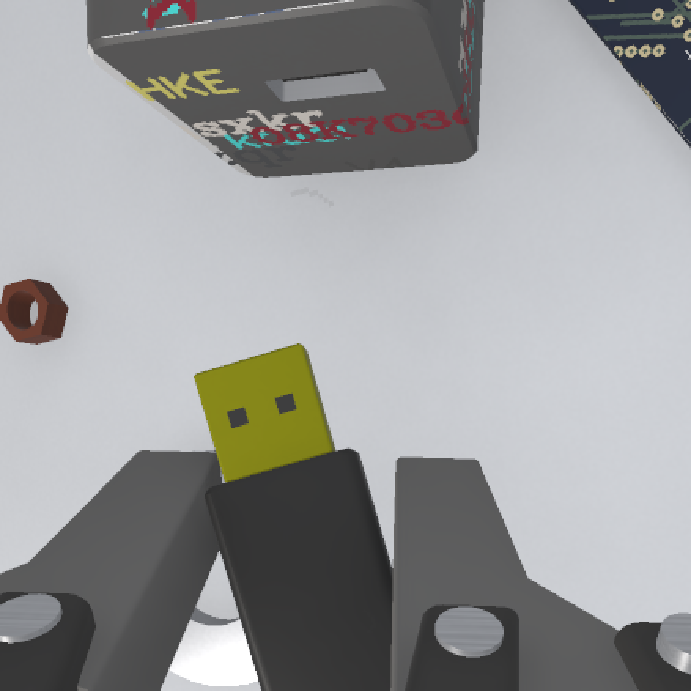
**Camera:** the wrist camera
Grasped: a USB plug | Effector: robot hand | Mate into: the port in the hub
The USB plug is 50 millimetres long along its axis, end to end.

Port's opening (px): (325, 86)
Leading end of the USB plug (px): (251, 361)
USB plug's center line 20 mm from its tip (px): (302, 539)
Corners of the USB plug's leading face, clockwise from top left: (192, 374), (301, 341), (307, 349), (204, 380)
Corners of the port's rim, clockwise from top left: (263, 81), (373, 68), (386, 90), (282, 101)
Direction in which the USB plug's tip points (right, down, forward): [-0.27, -0.96, -0.04]
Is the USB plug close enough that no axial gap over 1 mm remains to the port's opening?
No
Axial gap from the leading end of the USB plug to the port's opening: 29.5 mm
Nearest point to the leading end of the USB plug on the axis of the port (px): (320, 366)
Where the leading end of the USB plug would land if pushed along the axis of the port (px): (252, 67)
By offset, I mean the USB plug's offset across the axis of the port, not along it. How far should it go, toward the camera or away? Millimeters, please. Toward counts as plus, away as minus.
-2.4 mm
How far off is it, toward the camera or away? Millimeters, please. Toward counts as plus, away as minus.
+2.4 mm
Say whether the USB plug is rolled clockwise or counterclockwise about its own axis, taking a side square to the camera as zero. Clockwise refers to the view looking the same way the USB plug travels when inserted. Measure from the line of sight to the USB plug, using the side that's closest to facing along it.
Counterclockwise
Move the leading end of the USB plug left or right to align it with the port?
Right
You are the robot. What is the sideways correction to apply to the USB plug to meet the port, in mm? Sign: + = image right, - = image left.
+7.6 mm
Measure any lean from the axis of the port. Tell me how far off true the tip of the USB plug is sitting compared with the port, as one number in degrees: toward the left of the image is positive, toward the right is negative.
17°
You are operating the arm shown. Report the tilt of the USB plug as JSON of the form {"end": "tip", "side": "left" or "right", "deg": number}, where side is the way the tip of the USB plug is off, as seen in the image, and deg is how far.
{"end": "tip", "side": "left", "deg": 17}
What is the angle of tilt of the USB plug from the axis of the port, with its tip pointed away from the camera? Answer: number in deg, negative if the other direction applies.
8
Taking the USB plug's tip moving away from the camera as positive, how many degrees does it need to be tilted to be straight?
-8°
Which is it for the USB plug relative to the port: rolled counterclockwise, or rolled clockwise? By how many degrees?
15° clockwise
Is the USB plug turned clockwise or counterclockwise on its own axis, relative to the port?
Clockwise
